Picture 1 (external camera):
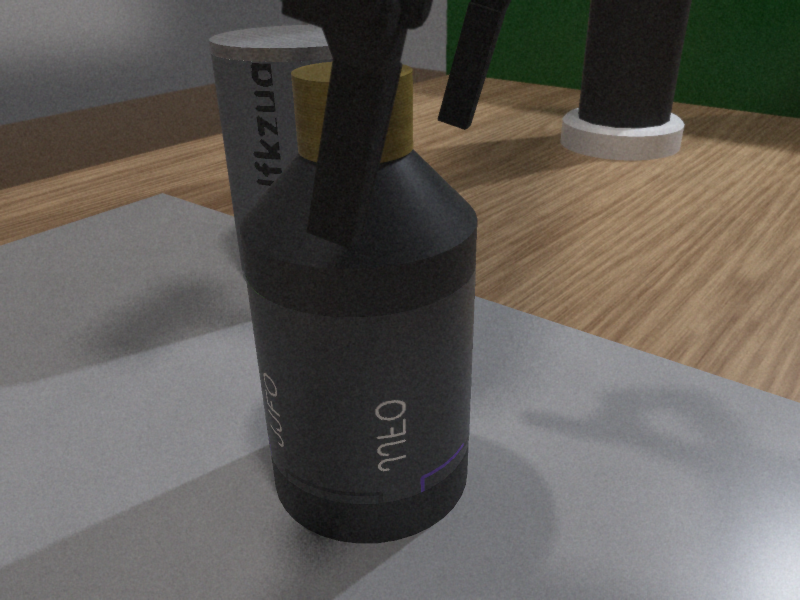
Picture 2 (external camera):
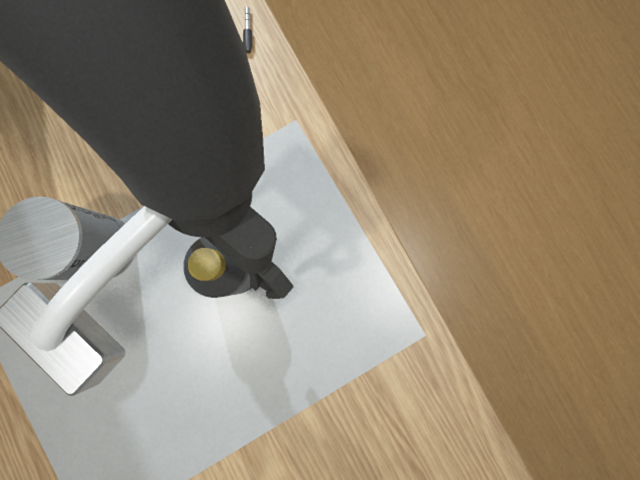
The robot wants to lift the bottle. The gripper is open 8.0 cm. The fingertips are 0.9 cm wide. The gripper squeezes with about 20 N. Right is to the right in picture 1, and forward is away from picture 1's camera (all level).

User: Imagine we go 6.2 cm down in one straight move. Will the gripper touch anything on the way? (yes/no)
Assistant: no
